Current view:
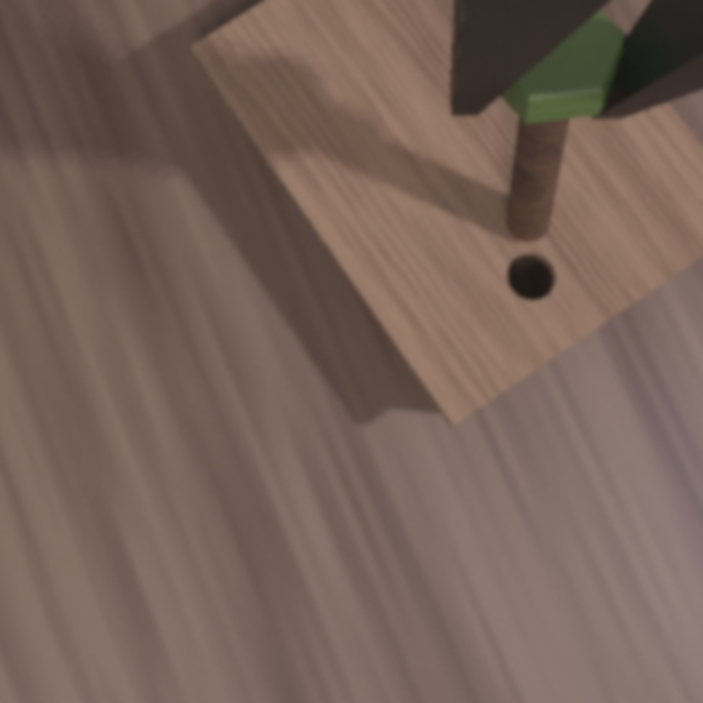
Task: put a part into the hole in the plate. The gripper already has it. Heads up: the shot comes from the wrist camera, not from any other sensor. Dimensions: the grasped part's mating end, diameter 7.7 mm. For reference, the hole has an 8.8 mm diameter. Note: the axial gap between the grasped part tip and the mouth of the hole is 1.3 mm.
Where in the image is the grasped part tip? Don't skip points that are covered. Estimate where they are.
(527, 223)
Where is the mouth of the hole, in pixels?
(531, 276)
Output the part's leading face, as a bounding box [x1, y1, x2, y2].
[505, 204, 549, 241]
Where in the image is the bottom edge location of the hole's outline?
(532, 300)
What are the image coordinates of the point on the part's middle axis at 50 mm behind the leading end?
(552, 65)
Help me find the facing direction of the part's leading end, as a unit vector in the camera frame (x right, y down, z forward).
[0.17, 0.46, 0.87]
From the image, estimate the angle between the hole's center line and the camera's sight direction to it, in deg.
18 degrees
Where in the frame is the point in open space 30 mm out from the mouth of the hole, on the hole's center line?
(580, 241)
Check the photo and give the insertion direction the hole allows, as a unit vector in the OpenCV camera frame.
[0.02, 0.22, 0.97]
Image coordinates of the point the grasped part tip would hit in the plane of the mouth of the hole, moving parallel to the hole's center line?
(525, 224)
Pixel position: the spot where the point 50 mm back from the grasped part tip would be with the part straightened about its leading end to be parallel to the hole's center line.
(616, 144)
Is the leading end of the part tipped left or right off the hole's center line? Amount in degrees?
Right, 9 degrees
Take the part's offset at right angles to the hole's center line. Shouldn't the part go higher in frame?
No
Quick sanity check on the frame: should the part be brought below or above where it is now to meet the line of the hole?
Below
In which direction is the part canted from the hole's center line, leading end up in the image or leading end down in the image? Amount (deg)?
Down, 15 degrees
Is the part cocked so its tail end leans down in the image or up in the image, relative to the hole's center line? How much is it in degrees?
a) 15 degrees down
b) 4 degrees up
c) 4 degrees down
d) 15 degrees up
d
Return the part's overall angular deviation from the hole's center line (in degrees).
17 degrees
